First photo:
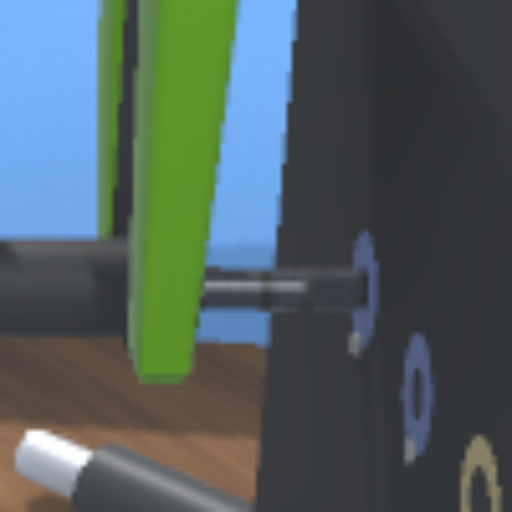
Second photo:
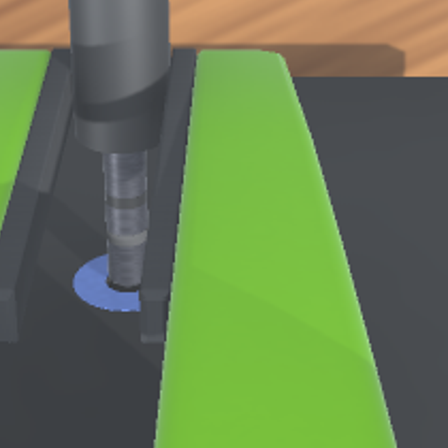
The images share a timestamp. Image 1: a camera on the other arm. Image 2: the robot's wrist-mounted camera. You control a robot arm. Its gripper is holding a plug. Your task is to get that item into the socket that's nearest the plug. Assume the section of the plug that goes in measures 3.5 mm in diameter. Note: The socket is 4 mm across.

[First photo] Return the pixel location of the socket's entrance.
(363, 290)
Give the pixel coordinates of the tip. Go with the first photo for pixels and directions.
(362, 290)
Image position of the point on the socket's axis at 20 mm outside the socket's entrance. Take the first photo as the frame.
(122, 288)
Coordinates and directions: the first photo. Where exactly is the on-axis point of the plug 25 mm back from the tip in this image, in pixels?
(58, 287)
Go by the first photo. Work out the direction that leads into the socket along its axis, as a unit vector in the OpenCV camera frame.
[0.98, -0.01, 0.21]
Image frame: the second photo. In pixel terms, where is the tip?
(129, 278)
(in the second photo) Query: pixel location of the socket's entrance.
(129, 280)
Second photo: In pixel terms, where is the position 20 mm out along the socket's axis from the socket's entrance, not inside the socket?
(121, 66)
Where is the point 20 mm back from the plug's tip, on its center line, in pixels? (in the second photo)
(121, 64)
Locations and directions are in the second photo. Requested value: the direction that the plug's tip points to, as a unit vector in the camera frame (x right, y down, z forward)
[0.00, 0.92, 0.38]
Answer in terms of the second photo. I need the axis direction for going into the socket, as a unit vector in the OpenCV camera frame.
[0.00, 0.92, 0.38]
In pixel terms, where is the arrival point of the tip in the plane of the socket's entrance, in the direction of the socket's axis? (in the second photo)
(129, 280)
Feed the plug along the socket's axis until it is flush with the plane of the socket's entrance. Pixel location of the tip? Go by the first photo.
(363, 290)
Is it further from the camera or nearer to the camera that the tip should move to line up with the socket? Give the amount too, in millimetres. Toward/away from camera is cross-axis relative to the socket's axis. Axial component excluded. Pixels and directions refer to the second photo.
0.0 mm
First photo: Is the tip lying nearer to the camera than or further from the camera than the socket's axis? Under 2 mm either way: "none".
none
